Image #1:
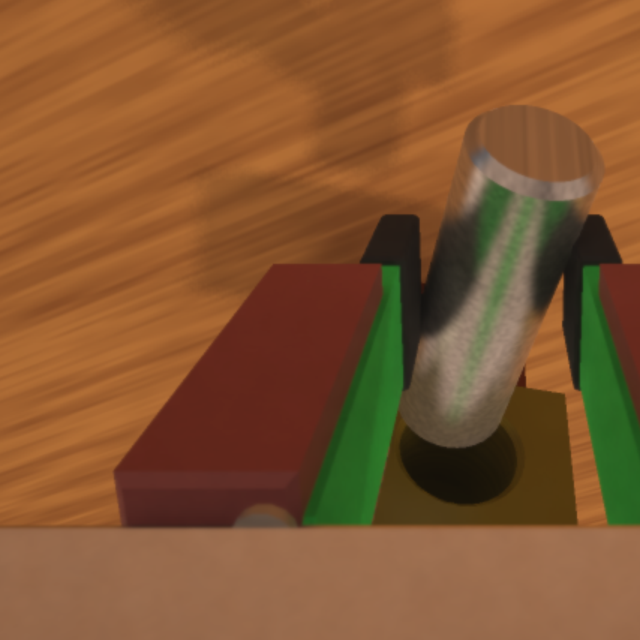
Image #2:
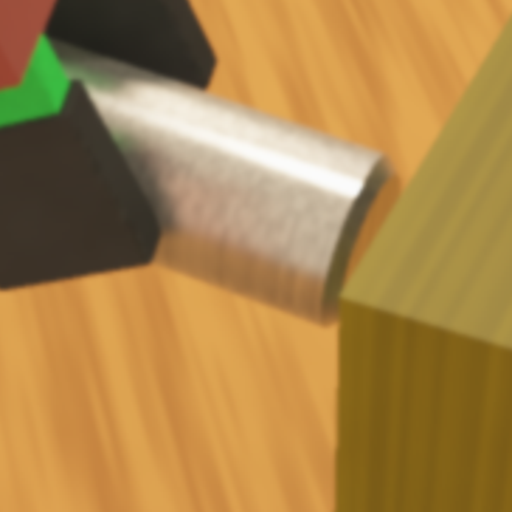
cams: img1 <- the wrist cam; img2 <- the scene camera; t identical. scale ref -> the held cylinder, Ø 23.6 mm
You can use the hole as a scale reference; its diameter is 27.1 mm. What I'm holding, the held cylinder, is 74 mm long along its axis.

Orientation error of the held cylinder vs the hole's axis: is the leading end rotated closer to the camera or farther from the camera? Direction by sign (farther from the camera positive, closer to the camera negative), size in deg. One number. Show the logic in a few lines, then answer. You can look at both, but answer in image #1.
If it were straight, the held cylinder would be seen about 41° from end-on
It's seen about 36° from end-on
Its back end leans 41 - 36 = 5° closer to the camera, so its leading end points farther from the camera
So: 5
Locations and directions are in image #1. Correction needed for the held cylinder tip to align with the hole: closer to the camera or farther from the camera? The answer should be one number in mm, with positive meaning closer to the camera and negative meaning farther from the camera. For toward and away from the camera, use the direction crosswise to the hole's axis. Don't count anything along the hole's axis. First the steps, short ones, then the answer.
Image #1: leading end at [448, 405], hole at [460, 447]
Image #2: leading end at [371, 247], hole at [458, 225]
Let g be the gap along the axis, d the offset away from image #1's camera, and s the offset to the right in image #1
s ≈ -5.4 mm
In image #1 it looks 7.6 mm out along the axis: 0.63 g + 0.78 d + 0.02 s = 7.6
In image #2 it looks 10.0 mm out along the axis: 0.97 g - 0.19 d - 0.12 s = 10.0
Solving: g = 10.0 mm, d = 1.8 mm
So: 1.8
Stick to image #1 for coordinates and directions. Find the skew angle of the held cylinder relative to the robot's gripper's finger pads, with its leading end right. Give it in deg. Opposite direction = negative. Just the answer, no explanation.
-13
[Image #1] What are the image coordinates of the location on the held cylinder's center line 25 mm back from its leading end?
[473, 333]
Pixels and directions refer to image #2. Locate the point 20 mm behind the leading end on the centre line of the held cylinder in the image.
[231, 197]
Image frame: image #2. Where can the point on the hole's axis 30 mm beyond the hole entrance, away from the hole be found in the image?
[246, 166]
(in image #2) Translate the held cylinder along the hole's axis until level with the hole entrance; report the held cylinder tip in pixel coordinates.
[442, 268]
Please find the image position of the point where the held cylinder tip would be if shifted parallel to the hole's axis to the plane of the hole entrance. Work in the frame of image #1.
[439, 433]
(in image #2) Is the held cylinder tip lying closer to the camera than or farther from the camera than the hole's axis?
closer
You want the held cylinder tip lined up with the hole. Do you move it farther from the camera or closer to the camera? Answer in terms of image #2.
farther
